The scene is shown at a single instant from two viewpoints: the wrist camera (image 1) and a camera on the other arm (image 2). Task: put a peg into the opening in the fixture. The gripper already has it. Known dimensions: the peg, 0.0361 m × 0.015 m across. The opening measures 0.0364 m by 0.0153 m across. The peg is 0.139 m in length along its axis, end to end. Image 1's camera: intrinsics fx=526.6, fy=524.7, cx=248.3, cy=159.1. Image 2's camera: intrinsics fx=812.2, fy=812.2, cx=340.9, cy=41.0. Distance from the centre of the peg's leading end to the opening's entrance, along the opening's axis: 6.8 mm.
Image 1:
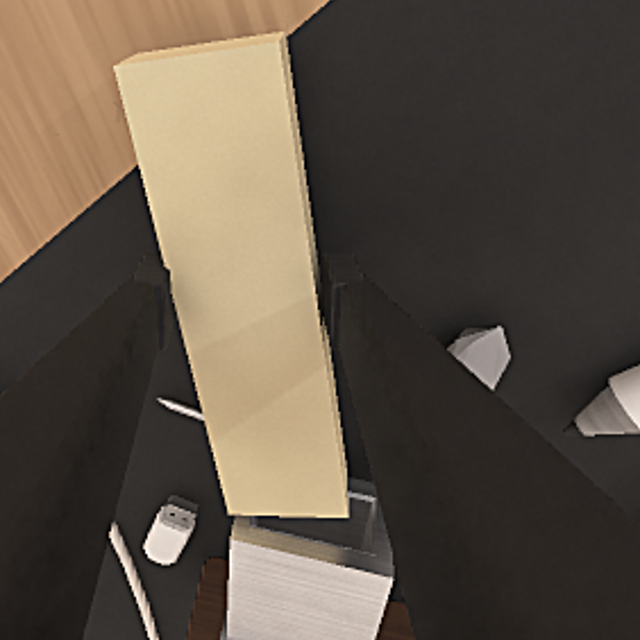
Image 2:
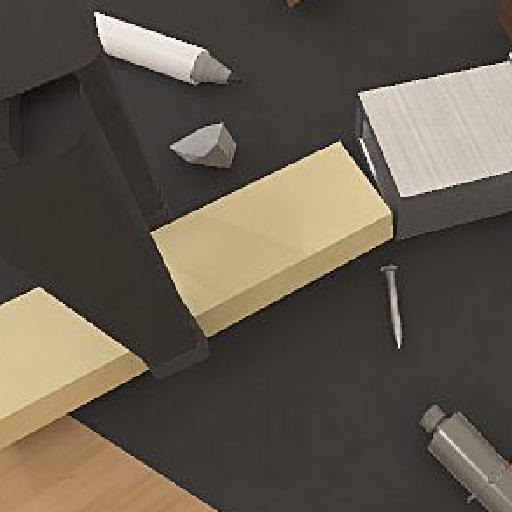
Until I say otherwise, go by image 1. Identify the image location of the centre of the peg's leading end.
(289, 492)

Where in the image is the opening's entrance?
(313, 511)

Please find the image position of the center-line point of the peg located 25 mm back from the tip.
(277, 432)

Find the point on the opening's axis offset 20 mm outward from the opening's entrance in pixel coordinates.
(320, 472)

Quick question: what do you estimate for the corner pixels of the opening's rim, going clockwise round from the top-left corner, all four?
(261, 475), (372, 500), (373, 552), (252, 523)

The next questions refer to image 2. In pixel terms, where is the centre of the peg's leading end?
(365, 188)

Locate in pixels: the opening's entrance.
(376, 165)

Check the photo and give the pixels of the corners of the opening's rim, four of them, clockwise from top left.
(362, 114), (394, 193), (391, 218), (360, 139)

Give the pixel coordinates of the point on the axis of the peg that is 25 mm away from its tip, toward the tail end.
(303, 219)

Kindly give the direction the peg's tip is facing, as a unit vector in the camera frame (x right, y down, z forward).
[0.87, -0.38, 0.31]

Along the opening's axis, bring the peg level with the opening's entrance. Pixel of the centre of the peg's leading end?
(383, 183)

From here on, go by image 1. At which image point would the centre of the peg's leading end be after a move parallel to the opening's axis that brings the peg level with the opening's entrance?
(287, 505)

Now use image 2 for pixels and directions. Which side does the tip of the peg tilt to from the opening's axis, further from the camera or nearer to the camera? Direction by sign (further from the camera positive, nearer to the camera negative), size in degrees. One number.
3

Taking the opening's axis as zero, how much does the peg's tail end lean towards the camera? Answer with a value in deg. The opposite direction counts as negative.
3

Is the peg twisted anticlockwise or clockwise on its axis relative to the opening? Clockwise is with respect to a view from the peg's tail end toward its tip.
anticlockwise

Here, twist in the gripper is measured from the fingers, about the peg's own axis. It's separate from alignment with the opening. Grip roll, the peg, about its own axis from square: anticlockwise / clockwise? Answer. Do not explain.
clockwise

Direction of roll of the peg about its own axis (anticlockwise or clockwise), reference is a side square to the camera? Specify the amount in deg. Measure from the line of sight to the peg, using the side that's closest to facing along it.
anticlockwise, 33°

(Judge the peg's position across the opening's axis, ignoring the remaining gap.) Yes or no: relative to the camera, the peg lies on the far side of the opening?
No

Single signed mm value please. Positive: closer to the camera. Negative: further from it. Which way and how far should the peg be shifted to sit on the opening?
-4.6

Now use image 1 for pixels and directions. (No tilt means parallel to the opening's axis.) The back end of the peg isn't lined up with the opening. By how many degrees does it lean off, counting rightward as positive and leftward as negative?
-13°

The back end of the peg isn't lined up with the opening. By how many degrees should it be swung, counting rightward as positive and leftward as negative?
+13°

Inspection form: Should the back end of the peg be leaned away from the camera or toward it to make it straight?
The back end should be leaned 4° toward the camera.
